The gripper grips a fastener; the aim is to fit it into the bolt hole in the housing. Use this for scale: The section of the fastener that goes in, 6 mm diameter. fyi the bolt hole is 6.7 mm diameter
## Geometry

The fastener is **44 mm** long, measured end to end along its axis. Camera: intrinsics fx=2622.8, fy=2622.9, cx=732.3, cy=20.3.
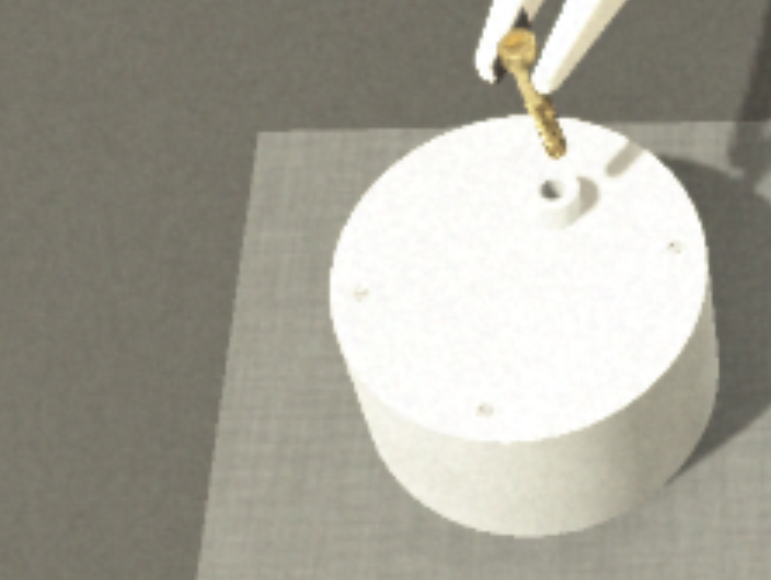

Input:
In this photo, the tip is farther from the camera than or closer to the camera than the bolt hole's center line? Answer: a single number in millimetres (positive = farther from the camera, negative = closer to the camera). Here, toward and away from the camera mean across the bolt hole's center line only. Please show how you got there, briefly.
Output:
Tip at (557, 150), bolt hole at (552, 187)
Gap along the axis ≈ 14.3 mm
Pushed straight in, it lands at (563, 181)
Its miss has a component of 4.0 px farther from the camera
Scale that way ≈ 3.32 px/mm
Offset = 4.0 / 3.32 = 1.2 mm
Final answer: +1.2
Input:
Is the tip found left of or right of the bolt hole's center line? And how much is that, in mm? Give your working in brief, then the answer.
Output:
Tip at (557, 150), bolt hole at (552, 187)
Gap along the axis ≈ 14.3 mm
Pushed straight in, it lands at (563, 181)
Its miss has a component of 11.4 px right
Scale that way ≈ 3.99 px/mm
Offset = 11.4 / 3.99 = 2.9 mm
Final answer: right, 2.9 mm
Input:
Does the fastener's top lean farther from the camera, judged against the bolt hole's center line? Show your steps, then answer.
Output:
Tip at (557, 150)
30 mm back along its center line: (528, 77)
If it were straight, that would be at (544, 80)
The difference has a component of 6.7 px farther from the camera
At about 3.4 px/mm, that's 6.7 / 3.4 = 2.0 mm
Its top leans asin(2.0 / 30) = 4° that way, so its tip points closer to the camera
Final answer: yes
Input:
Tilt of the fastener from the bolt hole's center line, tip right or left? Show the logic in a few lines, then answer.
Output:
Tip at (557, 150)
30 mm back along its center line: (528, 77)
If it were straight, that would be at (544, 80)
The difference has a component of 14.7 px left
At about 4.21 px/mm, that's 14.7 / 4.21 = 3.5 mm
Its top leans asin(3.5 / 30) = 7° that way, so its tip points right
Final answer: right
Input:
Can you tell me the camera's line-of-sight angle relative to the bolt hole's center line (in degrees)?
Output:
33°
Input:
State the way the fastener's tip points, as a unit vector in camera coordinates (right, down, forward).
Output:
[0.18, 0.62, 0.77]
